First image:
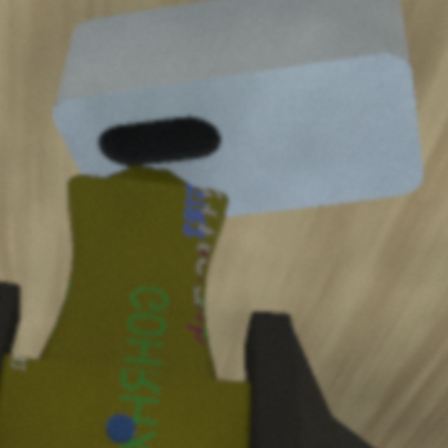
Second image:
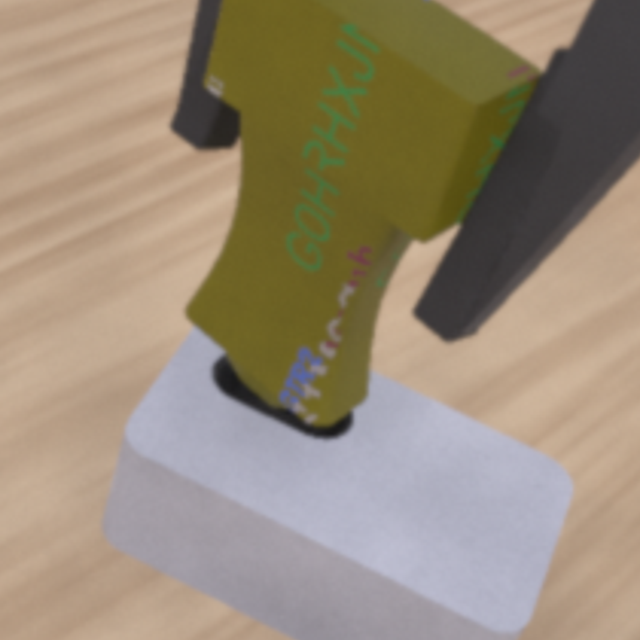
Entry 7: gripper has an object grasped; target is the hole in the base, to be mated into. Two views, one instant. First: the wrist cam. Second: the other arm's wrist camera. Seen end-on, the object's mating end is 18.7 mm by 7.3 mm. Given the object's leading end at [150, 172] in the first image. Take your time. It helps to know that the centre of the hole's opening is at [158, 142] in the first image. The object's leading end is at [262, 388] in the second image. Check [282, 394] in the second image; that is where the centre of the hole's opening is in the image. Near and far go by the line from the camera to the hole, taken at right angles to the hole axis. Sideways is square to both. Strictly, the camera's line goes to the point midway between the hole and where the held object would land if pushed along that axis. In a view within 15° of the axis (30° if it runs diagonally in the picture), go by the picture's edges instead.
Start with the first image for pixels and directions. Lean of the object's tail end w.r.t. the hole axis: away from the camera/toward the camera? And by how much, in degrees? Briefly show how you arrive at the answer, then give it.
Tip at [150, 172]
50 mm back along its center line: [121, 425]
If it were straight, that would be at [117, 425]
The difference has a component of 0.5 px toward the camera
At about 2.66 px/mm, that's 0.5 / 2.66 = 0.2 mm
Its tail end leans asin(0.2 / 50) = 0° that way
So: 0 degrees
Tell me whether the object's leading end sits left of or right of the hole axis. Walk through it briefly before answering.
Tip at [150, 172], hole at [158, 142]
Gap along the axis ≈ 3.3 mm
Pushed straight in, it lands at [152, 159]
Its miss has a component of 4.4 px left
Scale that way ≈ 5.51 px/mm
Offset = 4.4 / 5.51 = 0.8 mm
So: left
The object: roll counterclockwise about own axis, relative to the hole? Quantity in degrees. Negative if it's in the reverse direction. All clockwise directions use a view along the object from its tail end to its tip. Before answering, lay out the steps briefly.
Across its tip, its midline runs from [128, 170] to [172, 175]
Matched to the hole, that would run from [129, 175] to [171, 169]
So it's rolled about 21° clockwise
So: -21
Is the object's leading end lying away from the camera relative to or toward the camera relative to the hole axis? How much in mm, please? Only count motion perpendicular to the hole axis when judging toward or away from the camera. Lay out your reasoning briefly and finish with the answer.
The first image: tip at [150, 172], hole at [158, 142]
The second image: tip at [262, 388], hole at [282, 394]
Let g be the gap along the axis, d the offset away from the first image's camera, and s the offset to the right in the first image
s ≈ -0.8 mm
In the first image it looks 5.7 mm out along the axis: 0.74 g + 0.67 d = 5.7
In the second image it looks -0.2 mm out along the axis: 0.73 g - 0.59 d - 0.33 s = -0.2
Solving: g = 3.3 mm, d = 4.9 mm
So: away, 4.9 mm
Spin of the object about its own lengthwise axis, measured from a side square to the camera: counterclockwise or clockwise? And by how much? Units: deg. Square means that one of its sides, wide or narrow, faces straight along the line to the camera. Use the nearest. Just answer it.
0 degrees
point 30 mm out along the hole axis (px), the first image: [141, 281]
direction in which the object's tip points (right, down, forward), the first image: [0.07, -0.66, 0.75]
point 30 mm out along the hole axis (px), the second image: [335, 239]
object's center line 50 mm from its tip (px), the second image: [357, 105]
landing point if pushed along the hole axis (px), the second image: [257, 404]
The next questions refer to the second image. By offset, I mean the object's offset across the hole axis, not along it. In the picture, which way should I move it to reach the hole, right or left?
right
